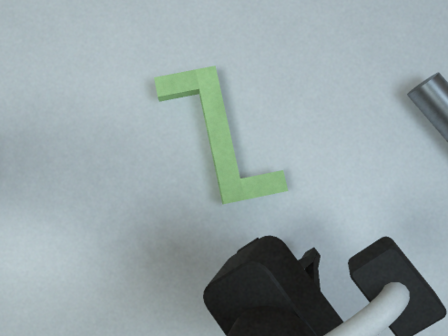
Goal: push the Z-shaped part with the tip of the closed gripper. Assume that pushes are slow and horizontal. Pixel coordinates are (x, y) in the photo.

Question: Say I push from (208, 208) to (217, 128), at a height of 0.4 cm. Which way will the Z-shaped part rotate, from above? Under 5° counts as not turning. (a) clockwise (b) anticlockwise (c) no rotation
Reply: b
